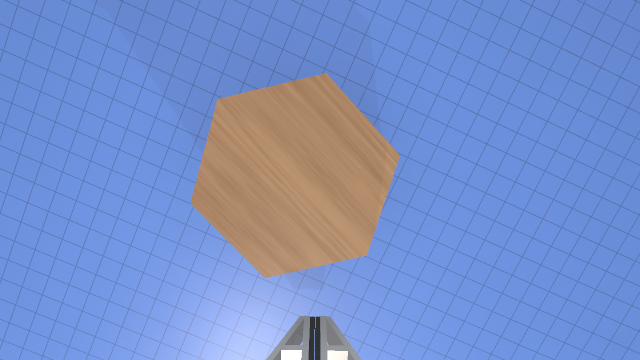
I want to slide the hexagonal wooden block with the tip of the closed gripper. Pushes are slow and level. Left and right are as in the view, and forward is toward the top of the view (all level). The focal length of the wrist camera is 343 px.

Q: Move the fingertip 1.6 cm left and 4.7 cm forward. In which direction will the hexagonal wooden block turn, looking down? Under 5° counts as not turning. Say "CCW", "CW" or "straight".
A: CW

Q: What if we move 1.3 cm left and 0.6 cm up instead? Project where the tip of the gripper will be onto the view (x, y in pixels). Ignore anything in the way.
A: (281, 334)
